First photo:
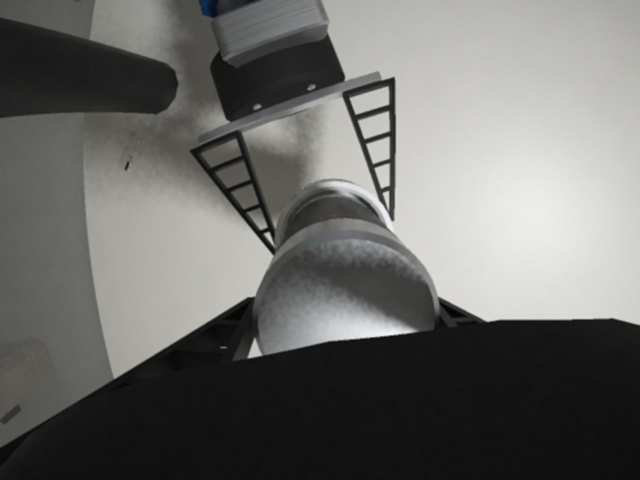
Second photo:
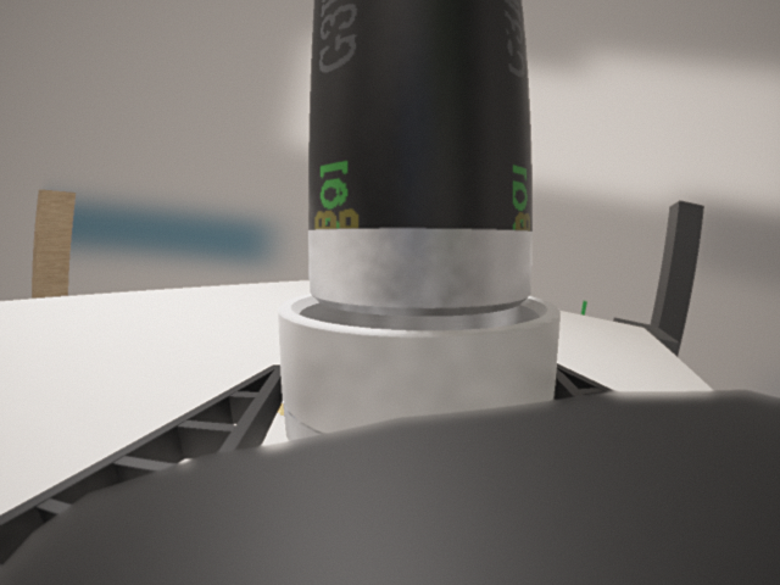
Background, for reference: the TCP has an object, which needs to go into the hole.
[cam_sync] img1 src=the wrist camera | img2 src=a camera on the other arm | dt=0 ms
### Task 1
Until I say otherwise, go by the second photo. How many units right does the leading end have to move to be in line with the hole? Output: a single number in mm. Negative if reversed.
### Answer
0
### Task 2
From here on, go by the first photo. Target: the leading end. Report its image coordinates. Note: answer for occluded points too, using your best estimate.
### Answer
[334, 241]
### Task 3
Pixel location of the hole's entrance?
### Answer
[334, 241]
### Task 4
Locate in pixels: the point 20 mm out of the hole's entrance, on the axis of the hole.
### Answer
[335, 249]
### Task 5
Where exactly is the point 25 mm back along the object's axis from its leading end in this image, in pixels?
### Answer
[335, 251]
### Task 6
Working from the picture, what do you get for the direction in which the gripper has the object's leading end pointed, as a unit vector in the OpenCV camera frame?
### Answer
[0.00, -0.21, 0.98]
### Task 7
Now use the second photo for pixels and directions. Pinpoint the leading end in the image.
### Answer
[420, 297]
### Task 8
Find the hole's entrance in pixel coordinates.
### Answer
[419, 302]
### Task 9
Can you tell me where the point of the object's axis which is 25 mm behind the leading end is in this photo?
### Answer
[420, 196]
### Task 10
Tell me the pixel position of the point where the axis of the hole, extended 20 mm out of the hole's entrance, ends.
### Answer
[419, 223]
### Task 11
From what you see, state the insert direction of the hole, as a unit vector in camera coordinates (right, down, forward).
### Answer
[0.00, 0.99, 0.13]
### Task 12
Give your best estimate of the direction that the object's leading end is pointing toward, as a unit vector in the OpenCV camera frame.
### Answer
[0.00, 0.99, 0.13]
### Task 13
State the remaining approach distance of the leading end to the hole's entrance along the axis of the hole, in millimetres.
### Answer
1 mm
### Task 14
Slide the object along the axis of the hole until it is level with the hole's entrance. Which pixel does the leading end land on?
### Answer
[420, 303]
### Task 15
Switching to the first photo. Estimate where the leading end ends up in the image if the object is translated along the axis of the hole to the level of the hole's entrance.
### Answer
[333, 240]
